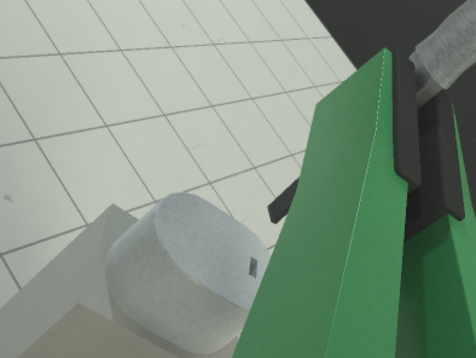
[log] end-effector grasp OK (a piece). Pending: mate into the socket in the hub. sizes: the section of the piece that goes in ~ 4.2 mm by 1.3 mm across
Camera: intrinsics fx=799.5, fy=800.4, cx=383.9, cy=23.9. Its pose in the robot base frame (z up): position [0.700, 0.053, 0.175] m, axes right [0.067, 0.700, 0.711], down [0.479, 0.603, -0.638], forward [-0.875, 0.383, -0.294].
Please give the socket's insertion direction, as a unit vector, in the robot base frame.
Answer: [0.00, 0.00, -1.00]
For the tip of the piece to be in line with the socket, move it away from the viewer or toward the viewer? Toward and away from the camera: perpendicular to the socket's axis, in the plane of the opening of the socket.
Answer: toward
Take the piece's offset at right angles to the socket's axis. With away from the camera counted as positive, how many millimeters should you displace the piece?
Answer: -2.1 mm
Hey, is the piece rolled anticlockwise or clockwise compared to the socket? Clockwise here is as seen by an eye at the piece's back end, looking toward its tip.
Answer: anticlockwise
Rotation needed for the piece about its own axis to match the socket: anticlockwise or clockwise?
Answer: clockwise
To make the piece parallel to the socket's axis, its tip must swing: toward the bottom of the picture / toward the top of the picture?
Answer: up
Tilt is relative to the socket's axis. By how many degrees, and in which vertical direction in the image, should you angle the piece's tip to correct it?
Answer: 2° up
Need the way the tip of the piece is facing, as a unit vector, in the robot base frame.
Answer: [0.09, -0.01, -1.00]
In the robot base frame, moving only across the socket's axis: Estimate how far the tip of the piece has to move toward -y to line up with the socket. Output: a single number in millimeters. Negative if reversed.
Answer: -3.7
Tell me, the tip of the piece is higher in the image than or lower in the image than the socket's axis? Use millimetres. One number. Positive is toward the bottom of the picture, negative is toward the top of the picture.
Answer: -5.5
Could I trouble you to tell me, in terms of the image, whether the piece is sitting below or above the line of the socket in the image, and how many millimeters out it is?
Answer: Above, 5.5 mm
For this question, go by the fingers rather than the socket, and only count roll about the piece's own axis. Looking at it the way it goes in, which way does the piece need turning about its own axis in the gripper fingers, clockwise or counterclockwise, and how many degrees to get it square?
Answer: 14° clockwise
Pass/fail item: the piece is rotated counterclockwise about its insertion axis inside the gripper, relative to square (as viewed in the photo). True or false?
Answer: True
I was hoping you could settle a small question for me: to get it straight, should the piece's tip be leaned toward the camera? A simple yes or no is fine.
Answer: No
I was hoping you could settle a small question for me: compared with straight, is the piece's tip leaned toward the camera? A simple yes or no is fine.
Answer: Yes
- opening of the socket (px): (253, 267)
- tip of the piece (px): (271, 215)
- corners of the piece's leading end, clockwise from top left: (266, 206), (271, 208), (275, 224), (270, 222)
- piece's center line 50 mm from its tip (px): (457, 43)
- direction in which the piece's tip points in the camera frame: [-0.71, 0.68, 0.21]
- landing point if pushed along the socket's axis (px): (241, 240)
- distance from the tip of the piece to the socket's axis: 5.9 mm
